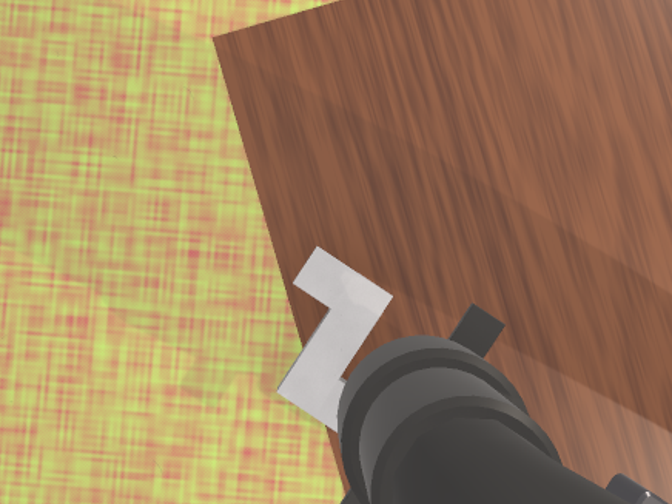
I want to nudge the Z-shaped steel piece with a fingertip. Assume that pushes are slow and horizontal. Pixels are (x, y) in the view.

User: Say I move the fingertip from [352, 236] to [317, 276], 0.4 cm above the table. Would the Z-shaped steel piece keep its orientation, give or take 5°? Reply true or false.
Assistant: false
